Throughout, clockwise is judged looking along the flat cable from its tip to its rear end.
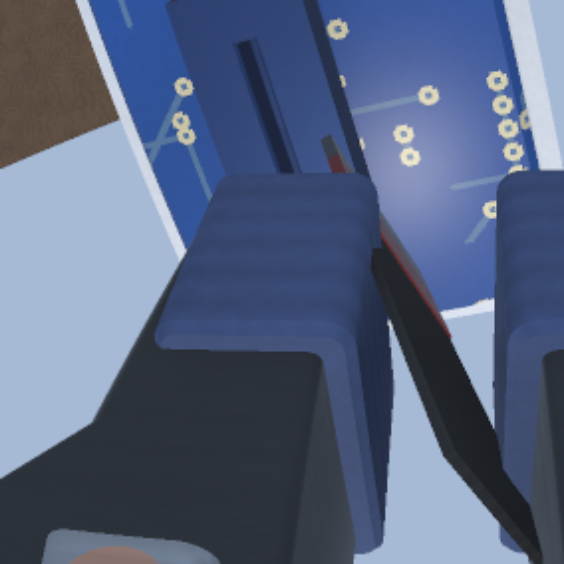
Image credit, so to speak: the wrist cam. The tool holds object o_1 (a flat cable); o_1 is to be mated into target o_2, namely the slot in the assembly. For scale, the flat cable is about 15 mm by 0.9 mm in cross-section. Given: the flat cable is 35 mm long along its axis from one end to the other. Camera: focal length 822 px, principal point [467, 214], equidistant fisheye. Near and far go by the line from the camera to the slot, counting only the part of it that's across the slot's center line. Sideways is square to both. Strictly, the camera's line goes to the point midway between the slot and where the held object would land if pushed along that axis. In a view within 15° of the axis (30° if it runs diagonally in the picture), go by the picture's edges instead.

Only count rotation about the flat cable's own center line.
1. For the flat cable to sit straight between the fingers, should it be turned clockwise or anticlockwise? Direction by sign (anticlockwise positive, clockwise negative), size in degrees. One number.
26
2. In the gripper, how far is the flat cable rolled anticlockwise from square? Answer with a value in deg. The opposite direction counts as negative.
-26
